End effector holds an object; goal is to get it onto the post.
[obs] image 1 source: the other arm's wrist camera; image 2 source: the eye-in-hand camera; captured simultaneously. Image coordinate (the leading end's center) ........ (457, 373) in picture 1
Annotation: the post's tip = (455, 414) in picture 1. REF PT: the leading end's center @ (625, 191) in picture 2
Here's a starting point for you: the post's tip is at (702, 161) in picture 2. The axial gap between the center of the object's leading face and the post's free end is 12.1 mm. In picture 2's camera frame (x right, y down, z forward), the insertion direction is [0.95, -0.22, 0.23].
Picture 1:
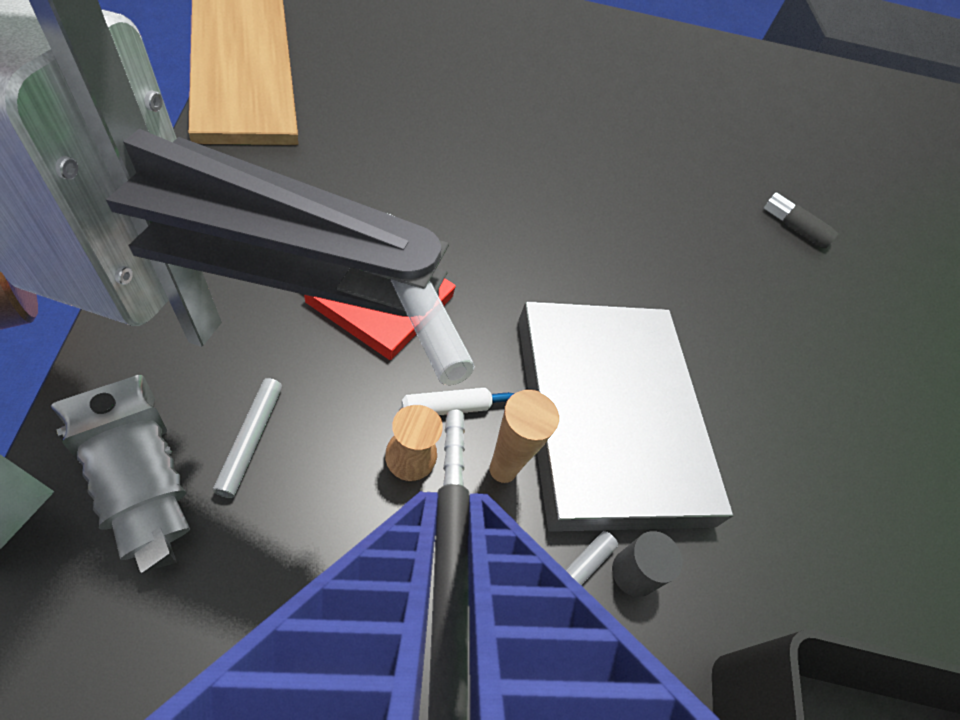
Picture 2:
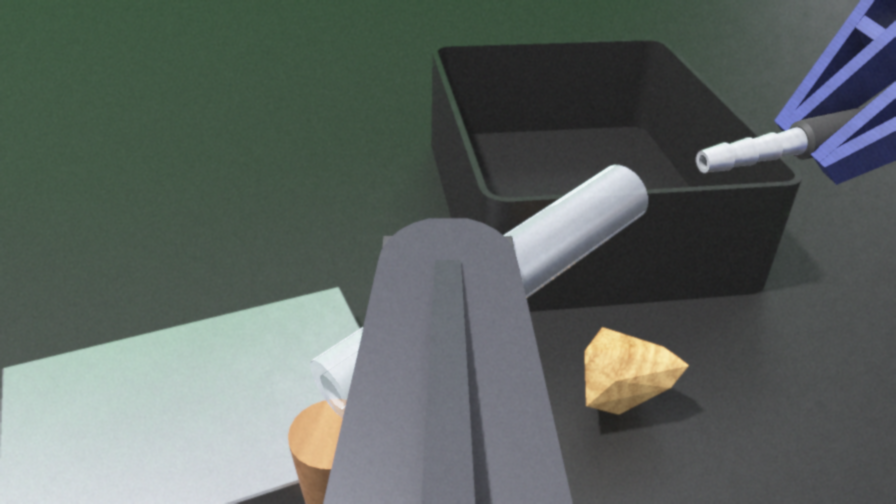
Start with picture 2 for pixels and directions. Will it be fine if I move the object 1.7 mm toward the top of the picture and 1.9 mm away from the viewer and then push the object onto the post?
No. That move goes the wrong way. Tilt the object's back end 16.5° toward the top of the picture and 16.4° away from the viewer, pivoting on its leading end. Shift the object 1.7 mm toward the top of the picture and 1.9 mm toward the viewer. Then push it straight on.
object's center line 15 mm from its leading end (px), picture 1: (432, 325)
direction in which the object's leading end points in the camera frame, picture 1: [0.40, 0.73, -0.55]
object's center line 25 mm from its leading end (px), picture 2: (502, 274)
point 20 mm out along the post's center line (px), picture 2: (578, 188)
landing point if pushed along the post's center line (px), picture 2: (698, 174)
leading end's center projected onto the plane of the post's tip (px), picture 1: (455, 420)
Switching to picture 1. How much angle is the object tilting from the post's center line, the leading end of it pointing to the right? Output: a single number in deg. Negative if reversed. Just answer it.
23.1
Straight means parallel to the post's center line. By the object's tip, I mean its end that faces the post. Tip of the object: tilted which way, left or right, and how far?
23.1° to the right
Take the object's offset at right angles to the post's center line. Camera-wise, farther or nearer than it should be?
Farther
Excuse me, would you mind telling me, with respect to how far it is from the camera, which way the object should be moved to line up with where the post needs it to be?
Nearer the camera
